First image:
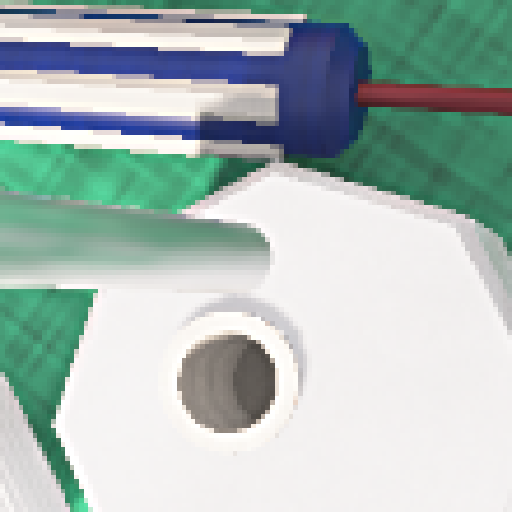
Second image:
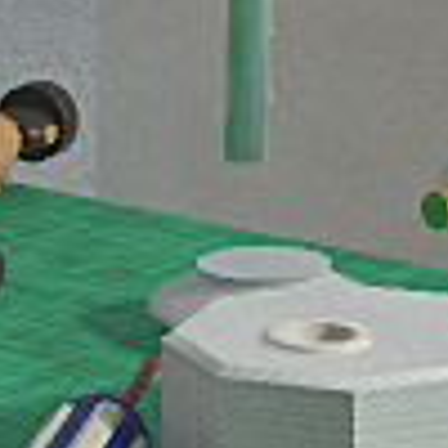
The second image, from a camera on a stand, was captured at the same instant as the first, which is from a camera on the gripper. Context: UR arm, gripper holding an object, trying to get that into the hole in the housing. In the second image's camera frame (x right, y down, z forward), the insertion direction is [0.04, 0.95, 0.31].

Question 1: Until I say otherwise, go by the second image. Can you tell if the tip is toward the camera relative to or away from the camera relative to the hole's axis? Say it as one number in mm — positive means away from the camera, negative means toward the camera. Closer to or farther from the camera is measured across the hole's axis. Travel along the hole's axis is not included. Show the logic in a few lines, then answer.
The second image: tip at (246, 156), hole at (320, 333)
The first image: tip at (237, 258), hole at (226, 382)
Let g be the gap along the axis, d the offset away from the second image's camera, and s the offset to the right in the second image
s ≈ -15.0 mm
In the second image it looks 35.0 mm out along the axis: 0.96 g + 0.28 d = 35.0
In the first image it looks -1.6 mm out along the axis: 0.27 g - 0.96 d + 0.01 s = -1.6
Solving: g = 33.3 mm, d = 10.9 mm
So: 10.9

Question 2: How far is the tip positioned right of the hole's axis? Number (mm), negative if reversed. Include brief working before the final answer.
Tip at (246, 156), hole at (320, 333)
Gap along the axis ≈ 33.3 mm
Pushed straight in, it lands at (244, 317)
Its miss has a component of 76.1 px left
Scale that way ≈ 5.06 px/mm
Offset = 76.1 / 5.06 = 15.0 mm
So: -15.0

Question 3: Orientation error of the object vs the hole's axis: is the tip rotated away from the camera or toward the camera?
Away
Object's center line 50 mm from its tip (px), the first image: (39, 241)
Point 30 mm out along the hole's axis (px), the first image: (161, 383)
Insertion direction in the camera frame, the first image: [0.44, -0.01, 0.90]
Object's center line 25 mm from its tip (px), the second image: (249, 36)
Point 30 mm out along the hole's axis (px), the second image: (322, 186)
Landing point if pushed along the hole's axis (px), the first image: (301, 273)
